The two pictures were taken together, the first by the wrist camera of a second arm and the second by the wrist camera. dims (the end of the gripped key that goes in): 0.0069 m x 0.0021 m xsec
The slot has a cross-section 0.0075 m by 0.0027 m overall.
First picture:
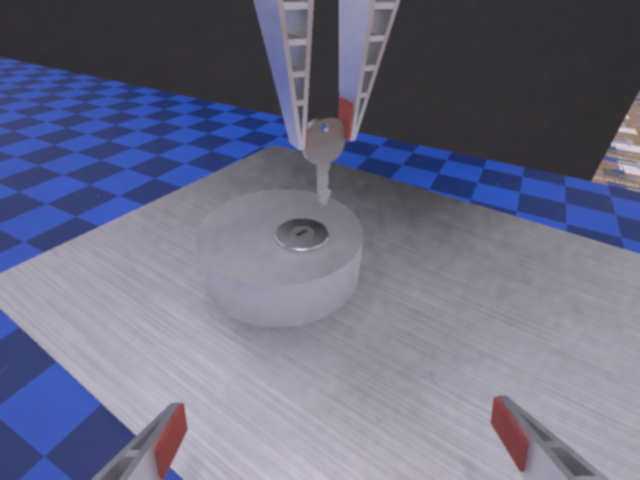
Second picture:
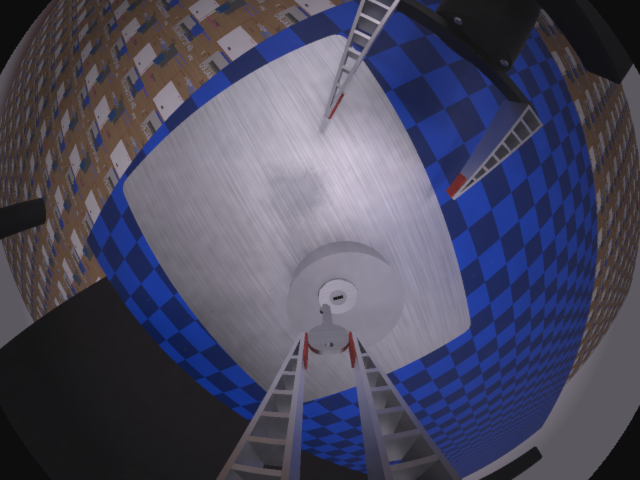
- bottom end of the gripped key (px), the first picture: (324, 203)
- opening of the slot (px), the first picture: (302, 232)
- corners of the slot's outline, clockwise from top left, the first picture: (295, 234), (305, 229), (308, 231), (298, 236)
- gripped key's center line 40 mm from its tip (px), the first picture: (323, 126)
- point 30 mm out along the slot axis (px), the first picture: (301, 182)
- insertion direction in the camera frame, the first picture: [-0.03, 0.80, 0.60]
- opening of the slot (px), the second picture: (338, 297)
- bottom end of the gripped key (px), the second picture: (324, 305)
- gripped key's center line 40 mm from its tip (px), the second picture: (329, 347)
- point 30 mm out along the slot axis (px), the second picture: (341, 321)
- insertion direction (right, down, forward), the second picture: [0.00, -0.26, 0.97]
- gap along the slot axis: 18.2 mm
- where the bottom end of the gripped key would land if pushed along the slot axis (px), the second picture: (323, 291)
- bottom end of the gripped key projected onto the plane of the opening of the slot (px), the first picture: (323, 232)
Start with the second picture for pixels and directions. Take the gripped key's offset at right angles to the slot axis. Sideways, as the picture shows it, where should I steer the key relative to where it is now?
Further right
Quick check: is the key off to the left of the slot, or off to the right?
It's off to the left.
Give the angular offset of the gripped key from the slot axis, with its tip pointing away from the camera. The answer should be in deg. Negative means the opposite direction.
-1
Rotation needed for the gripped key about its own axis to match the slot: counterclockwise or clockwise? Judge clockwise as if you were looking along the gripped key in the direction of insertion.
counterclockwise
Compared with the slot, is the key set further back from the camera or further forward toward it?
Further forward
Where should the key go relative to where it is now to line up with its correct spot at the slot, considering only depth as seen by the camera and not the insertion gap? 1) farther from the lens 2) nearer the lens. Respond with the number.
1
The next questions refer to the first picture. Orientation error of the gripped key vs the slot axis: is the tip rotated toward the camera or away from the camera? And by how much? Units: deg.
0°
